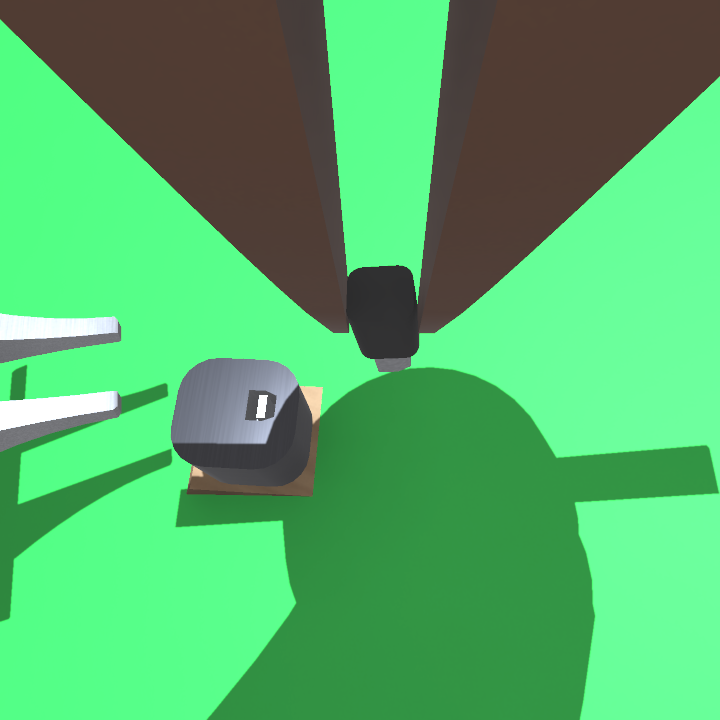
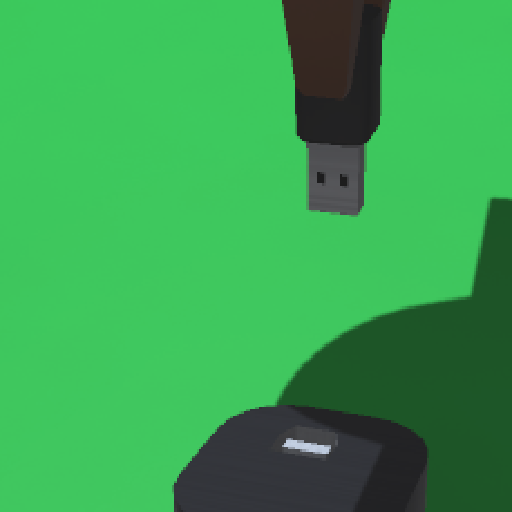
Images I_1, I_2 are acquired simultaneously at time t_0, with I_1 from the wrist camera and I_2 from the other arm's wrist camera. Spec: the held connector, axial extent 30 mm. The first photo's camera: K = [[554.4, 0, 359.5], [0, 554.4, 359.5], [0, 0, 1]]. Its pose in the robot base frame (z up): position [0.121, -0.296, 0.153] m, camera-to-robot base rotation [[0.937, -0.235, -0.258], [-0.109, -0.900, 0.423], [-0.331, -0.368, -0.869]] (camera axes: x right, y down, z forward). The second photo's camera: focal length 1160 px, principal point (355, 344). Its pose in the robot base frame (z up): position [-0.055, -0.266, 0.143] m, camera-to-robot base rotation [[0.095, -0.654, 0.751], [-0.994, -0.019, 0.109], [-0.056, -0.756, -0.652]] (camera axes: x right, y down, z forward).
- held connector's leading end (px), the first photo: (394, 355)
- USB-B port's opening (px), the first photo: (261, 405)
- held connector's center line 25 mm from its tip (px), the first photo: (382, 305)
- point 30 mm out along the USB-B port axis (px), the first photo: (231, 364)
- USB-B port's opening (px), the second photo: (307, 441)
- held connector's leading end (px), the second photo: (338, 204)
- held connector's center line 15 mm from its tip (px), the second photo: (338, 112)
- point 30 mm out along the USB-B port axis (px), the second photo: (308, 234)
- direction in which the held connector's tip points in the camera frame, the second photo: [-0.01, 0.86, 0.51]
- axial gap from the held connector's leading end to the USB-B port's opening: 22.6 mm
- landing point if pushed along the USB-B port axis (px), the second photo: (336, 336)
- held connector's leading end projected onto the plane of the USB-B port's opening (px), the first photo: (394, 387)

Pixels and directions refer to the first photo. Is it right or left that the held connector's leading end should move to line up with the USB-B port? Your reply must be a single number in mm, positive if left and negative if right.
34.7

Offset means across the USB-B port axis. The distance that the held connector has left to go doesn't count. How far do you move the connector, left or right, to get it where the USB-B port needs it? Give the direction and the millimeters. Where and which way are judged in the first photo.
34.7 mm left

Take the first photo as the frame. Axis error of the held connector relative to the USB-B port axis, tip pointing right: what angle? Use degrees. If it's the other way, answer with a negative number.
6

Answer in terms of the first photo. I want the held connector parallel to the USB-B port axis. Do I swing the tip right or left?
left

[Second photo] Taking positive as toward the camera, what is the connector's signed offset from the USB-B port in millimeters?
-35.2 mm

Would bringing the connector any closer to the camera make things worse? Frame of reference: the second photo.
No

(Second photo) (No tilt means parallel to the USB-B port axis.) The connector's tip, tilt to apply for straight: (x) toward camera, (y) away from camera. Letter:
x

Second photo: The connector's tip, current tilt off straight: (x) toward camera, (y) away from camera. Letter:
y
